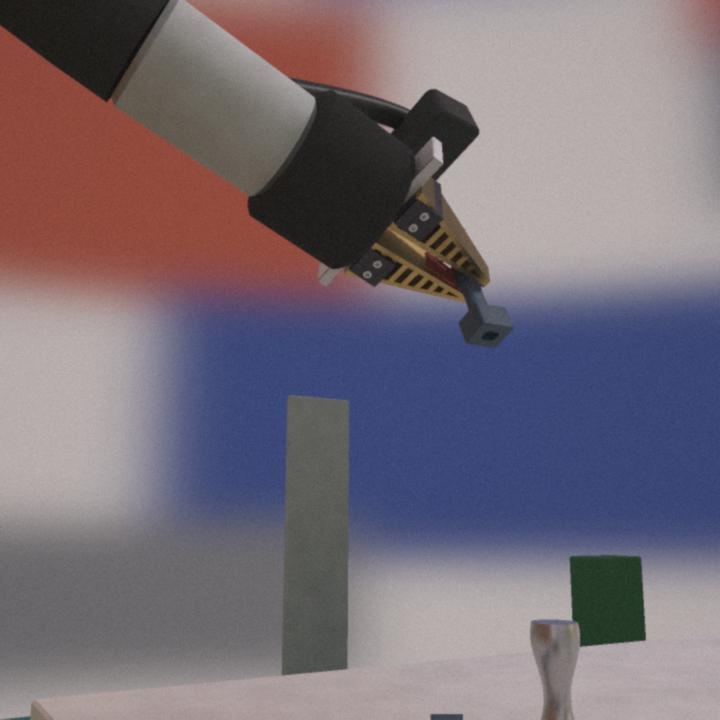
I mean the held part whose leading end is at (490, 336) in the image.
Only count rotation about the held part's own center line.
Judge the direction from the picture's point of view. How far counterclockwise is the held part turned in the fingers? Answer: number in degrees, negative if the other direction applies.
+12
